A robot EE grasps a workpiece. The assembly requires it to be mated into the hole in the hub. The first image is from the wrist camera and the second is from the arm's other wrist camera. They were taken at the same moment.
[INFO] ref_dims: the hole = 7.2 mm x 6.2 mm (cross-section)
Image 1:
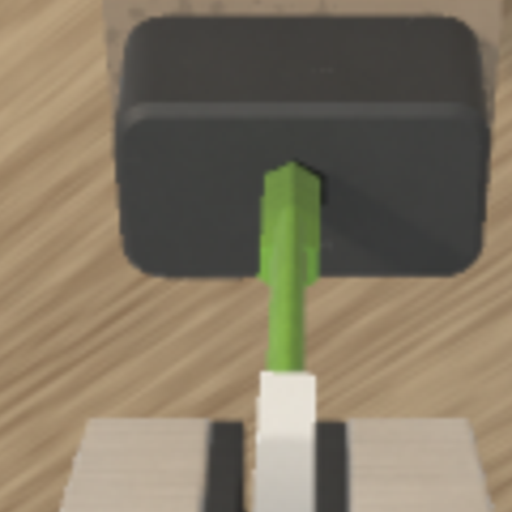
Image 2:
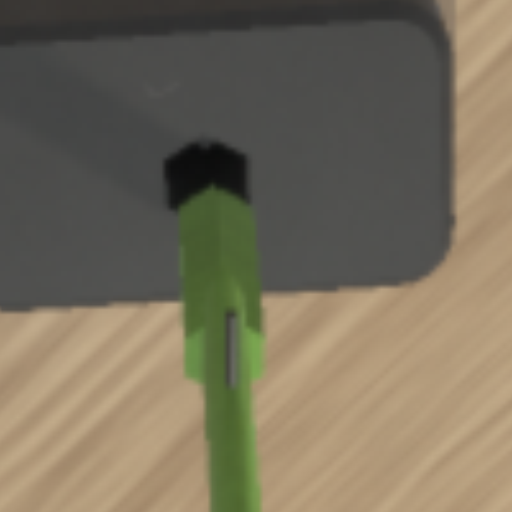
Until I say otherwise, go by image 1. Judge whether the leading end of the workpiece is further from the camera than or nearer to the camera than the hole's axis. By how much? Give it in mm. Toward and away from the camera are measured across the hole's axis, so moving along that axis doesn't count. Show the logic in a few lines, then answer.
Image 1: tip at (291, 178), hole at (295, 189)
Image 2: tip at (214, 205), hole at (206, 181)
Let g be the gap along the axis, d the offset away from image 1's camera, and s the offset to the right in image 1
s ≈ -0.5 mm
In image 1 it looks -1.1 mm out along the axis: 0.55 g + 0.83 d = -1.1
In image 2 it looks 1.7 mm out along the axis: 0.36 g - 0.93 d = 1.7
Solving: g = 0.5 mm, d = -1.6 mm
Answer: 1.6 mm nearer
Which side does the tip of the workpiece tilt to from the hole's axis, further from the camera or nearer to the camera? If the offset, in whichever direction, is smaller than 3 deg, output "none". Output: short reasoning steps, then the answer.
If it were straight, the workpiece would be seen about 33° from end-on
It's seen about 24° from end-on
Its rear end leans 33 - 24 = 9° nearer to the camera, so its tip points further from the camera
Answer: Further
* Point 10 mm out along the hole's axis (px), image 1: (294, 246)
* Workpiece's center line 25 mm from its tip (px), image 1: (288, 290)
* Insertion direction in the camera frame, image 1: [0.00, -0.70, 0.71]
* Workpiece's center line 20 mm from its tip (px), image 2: (225, 358)
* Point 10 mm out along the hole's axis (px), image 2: (209, 234)
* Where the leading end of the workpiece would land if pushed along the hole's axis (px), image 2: (214, 203)
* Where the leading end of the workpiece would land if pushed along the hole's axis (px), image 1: (291, 175)
